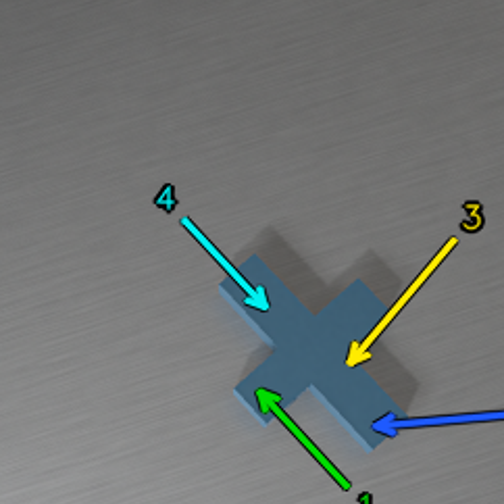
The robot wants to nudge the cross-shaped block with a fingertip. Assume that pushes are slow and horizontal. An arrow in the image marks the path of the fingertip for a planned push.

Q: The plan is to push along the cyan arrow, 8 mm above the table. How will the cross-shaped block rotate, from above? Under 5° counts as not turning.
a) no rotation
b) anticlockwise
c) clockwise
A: a
